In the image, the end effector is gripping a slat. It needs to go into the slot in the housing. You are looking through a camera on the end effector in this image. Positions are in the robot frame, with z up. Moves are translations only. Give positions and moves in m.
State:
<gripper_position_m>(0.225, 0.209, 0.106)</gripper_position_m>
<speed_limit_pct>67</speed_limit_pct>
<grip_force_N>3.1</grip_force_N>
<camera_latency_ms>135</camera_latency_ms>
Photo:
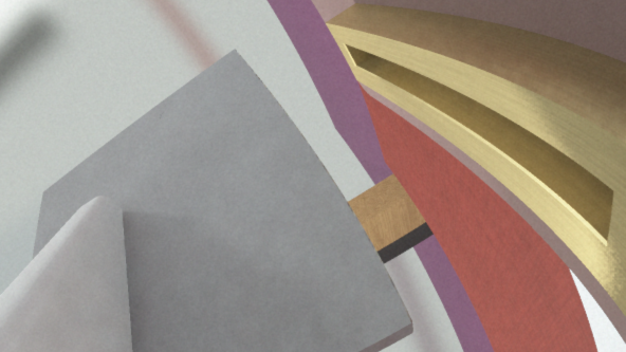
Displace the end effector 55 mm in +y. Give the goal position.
(0.225, 0.264, 0.106)

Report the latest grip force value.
3.1 N

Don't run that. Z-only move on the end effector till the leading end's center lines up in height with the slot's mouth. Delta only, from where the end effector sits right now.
(0.000, 0.000, -0.020)
